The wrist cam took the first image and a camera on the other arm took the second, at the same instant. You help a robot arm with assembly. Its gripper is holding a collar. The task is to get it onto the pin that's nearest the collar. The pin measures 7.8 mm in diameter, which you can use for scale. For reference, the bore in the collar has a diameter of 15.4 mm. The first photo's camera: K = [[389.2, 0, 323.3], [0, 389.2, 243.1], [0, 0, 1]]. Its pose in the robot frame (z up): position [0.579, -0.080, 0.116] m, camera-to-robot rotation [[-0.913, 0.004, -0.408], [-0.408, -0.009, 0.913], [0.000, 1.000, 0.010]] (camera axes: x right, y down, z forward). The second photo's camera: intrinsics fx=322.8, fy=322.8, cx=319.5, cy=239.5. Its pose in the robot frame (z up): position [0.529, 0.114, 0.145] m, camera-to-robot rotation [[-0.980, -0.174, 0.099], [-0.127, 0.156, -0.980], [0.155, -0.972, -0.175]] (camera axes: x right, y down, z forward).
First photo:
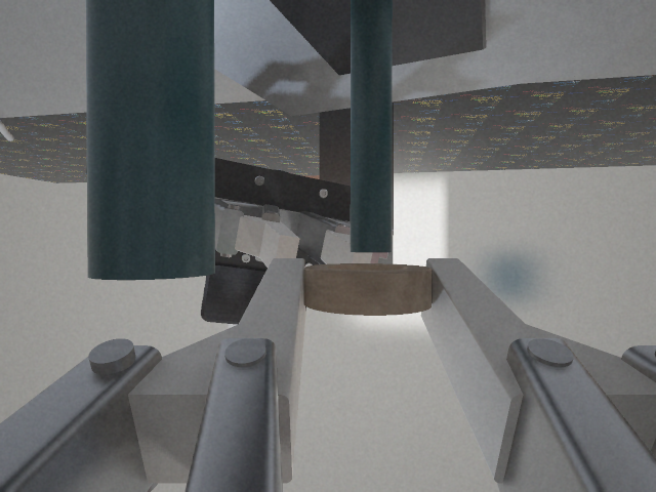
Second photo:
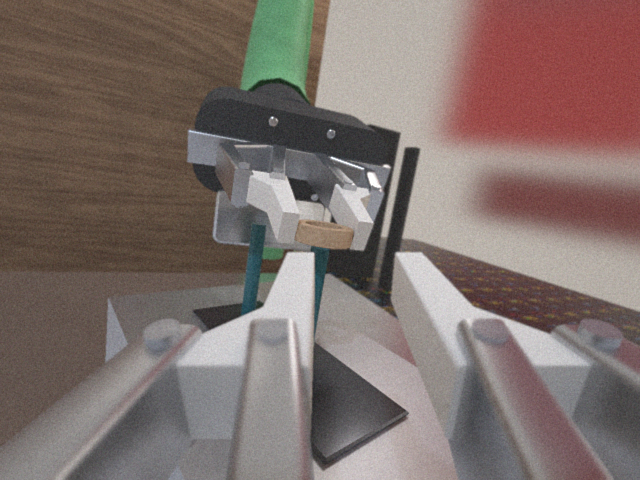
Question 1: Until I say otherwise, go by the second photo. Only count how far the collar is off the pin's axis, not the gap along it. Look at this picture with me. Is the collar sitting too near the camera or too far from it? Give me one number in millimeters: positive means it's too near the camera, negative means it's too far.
+2.0 mm
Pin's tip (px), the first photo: [371, 252]
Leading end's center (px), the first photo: [366, 267]
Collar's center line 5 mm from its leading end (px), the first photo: [366, 293]
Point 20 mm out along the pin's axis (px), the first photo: [370, 358]
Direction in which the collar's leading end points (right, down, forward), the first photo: [0.00, -1.00, -0.01]
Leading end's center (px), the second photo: [321, 241]
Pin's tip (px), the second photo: [320, 247]
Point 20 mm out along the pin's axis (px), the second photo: [328, 200]
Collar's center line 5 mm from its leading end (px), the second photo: [323, 229]
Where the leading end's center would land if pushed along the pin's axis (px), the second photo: [320, 248]
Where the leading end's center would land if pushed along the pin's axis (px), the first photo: [366, 251]
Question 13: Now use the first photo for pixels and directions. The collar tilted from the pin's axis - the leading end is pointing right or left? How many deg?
0 deg
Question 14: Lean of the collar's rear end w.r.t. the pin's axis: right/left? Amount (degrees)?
0 deg
